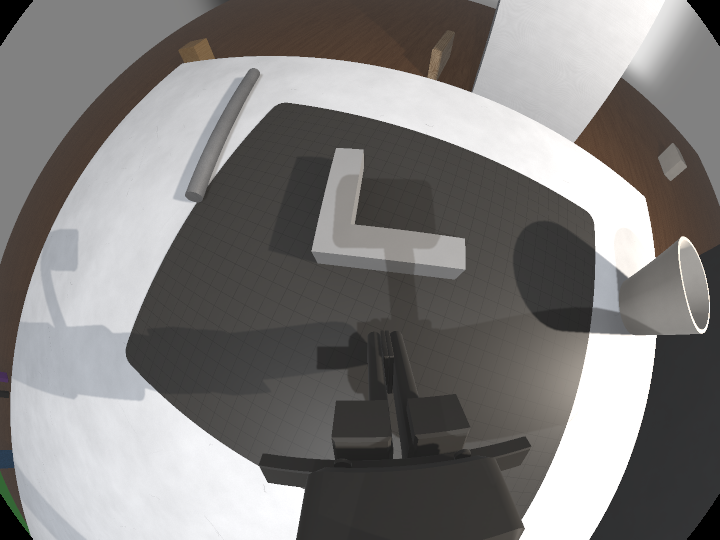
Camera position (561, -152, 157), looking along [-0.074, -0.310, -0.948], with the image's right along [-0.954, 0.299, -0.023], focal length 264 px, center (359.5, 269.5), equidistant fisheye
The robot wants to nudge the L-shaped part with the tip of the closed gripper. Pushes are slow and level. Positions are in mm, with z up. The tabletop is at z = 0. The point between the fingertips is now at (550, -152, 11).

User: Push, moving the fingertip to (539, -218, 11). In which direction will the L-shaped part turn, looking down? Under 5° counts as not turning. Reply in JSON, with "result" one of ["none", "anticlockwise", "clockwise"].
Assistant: {"result": "none"}
